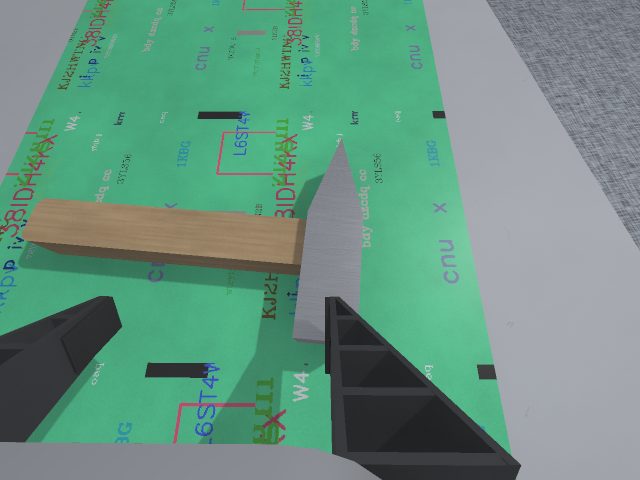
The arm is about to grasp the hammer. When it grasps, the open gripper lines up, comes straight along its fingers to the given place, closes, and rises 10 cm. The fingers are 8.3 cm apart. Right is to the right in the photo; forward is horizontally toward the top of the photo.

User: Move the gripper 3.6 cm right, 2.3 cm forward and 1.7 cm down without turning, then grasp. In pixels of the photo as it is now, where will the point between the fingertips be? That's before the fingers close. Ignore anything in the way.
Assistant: (312, 268)

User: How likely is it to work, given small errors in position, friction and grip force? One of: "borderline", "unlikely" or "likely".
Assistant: likely
